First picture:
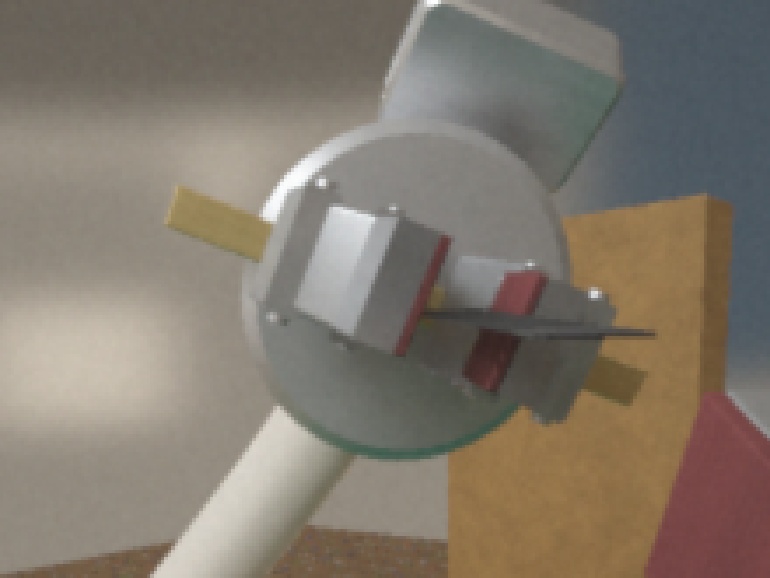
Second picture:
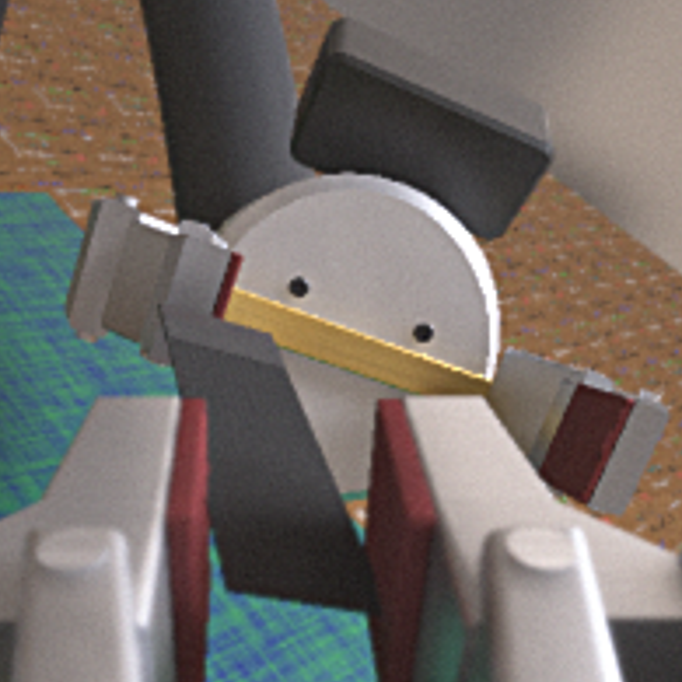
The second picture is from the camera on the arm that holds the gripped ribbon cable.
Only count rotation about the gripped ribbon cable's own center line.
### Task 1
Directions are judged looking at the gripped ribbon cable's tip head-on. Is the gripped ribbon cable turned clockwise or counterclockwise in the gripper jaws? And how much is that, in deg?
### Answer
counterclockwise, 21°

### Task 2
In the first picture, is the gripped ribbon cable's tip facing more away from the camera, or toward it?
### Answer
toward

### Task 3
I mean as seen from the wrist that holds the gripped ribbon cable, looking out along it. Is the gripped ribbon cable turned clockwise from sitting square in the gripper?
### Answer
yes
